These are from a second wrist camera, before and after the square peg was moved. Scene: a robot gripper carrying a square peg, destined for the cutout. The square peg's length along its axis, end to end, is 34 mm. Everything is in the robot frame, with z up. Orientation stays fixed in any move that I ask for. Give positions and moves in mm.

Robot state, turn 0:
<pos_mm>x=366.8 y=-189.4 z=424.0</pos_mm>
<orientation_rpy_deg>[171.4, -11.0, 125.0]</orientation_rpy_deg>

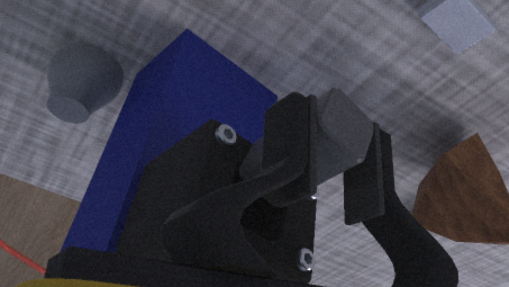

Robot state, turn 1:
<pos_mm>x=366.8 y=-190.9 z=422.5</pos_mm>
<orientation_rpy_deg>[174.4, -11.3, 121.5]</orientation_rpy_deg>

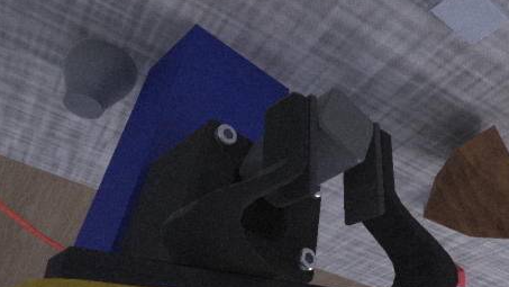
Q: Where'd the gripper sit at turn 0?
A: x=366.8 y=-189.4 z=424.0
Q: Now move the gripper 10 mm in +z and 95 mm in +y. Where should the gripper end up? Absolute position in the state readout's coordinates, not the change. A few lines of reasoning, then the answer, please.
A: Now at x=366.8 y=-190.9 z=422.5
Move by x=0.0 y=95.0 z=10.0
x: 366.8 + 0.0 = 366.8
y: -190.9 + 95.0 = -95.9
z: 422.5 + 10.0 = 432.5
Answer: x=366.8 y=-95.9 z=432.5
